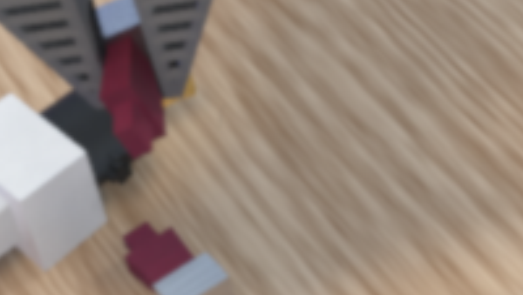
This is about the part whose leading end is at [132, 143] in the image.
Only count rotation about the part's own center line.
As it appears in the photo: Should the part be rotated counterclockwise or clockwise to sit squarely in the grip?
Clockwise
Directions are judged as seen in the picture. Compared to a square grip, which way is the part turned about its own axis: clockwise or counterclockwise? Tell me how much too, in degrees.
Counterclockwise, 18°
